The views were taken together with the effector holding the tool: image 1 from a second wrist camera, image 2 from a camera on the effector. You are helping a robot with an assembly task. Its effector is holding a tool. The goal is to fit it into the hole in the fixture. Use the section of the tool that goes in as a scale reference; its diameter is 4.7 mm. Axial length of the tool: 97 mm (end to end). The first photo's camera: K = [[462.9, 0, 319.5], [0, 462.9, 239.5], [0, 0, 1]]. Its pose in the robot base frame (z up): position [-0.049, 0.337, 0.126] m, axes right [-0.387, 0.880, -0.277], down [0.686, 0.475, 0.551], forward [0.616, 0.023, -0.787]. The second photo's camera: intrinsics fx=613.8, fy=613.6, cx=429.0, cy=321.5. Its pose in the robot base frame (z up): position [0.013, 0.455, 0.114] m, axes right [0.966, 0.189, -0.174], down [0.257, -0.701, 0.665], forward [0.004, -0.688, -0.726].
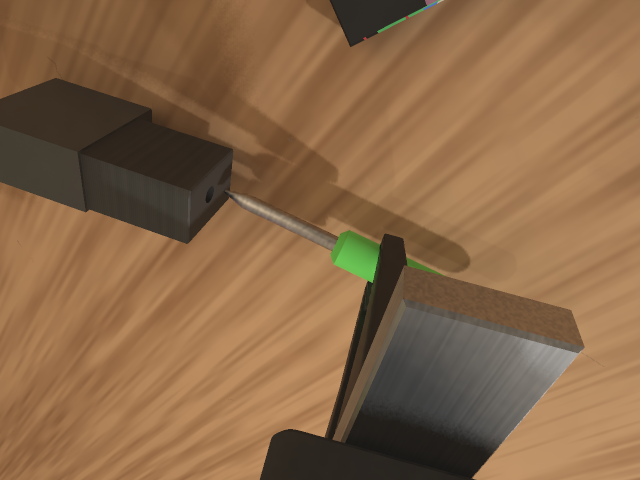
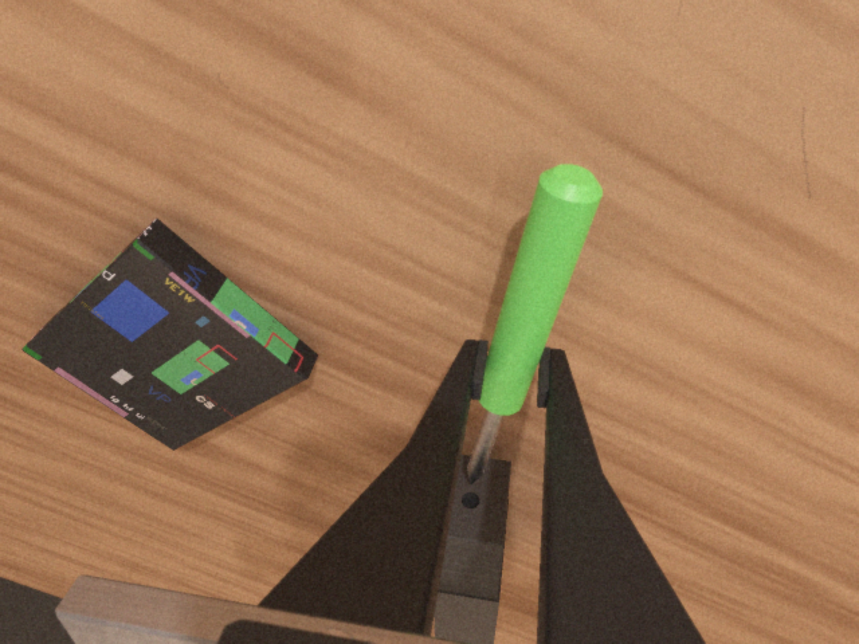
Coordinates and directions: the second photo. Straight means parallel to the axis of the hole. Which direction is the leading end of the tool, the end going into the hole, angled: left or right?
left
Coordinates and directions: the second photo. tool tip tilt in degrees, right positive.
-9
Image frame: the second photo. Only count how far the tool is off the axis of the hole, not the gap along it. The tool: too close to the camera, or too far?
Too far
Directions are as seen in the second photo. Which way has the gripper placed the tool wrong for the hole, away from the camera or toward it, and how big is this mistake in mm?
Away from the camera, 3 mm.
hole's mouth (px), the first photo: (209,194)
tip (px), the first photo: (224,190)
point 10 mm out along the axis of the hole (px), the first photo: (241,205)
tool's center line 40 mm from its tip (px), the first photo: (347,249)
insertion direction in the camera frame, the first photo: [-0.94, -0.32, 0.11]
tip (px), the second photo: (470,483)
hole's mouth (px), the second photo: (470,500)
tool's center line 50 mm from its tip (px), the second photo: (511,362)
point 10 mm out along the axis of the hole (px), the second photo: (471,479)
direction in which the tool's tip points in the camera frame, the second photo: [-0.13, 0.72, 0.68]
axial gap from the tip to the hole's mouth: 3 mm
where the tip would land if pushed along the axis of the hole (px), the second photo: (470,489)
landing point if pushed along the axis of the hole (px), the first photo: (215,187)
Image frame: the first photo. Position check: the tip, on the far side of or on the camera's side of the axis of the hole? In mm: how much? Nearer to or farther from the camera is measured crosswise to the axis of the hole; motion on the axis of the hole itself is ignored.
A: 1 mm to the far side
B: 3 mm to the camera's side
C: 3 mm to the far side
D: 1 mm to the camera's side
C
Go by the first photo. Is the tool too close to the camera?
No.
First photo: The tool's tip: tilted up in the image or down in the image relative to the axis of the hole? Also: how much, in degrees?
up, 7 degrees
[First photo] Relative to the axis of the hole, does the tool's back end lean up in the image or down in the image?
down
